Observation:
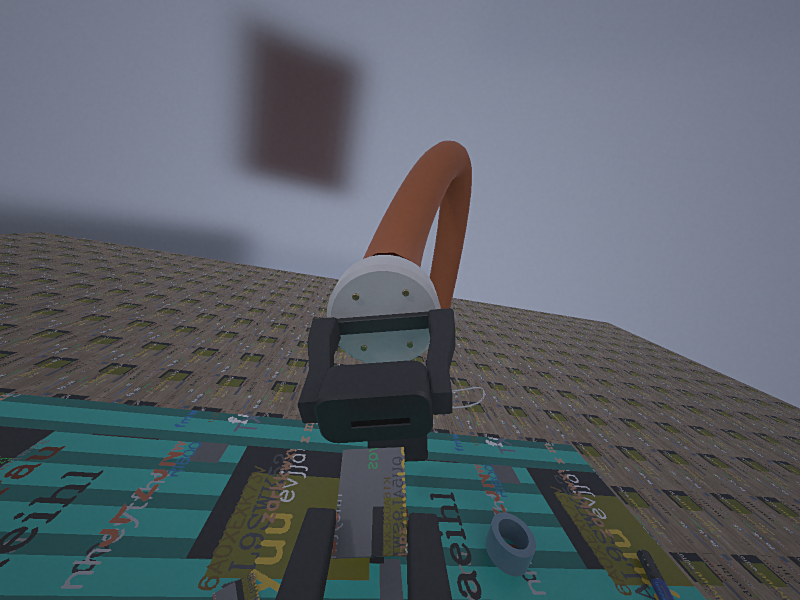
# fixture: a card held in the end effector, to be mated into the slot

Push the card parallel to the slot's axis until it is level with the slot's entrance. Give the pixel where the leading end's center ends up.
(375, 426)
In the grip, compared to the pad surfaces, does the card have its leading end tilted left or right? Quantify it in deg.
left, 3.3 deg
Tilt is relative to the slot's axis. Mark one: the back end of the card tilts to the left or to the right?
right
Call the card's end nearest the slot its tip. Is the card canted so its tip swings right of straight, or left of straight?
Left
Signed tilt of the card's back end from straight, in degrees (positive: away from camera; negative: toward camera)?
+20.8°
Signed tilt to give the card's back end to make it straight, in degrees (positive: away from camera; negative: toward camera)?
-20.8°
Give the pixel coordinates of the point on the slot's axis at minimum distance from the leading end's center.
(378, 445)
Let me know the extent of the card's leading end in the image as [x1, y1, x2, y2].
[343, 446, 404, 451]
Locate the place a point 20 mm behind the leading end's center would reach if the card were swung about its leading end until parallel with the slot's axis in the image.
(369, 502)
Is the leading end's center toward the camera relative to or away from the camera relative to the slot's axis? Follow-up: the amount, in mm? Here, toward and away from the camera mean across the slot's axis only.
away, 1.9 mm
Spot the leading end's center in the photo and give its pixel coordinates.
(373, 449)
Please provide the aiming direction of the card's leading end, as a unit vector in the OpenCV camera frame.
[-0.03, -0.71, 0.71]
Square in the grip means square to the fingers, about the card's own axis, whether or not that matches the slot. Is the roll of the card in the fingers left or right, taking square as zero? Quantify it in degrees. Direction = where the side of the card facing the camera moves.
left, 6.5 deg
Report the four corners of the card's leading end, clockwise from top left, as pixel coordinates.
(343, 449), (404, 446), (404, 448), (343, 451)
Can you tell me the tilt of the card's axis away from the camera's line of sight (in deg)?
72.4 deg
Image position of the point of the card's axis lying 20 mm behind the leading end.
(371, 510)
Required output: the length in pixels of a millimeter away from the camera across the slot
1.7
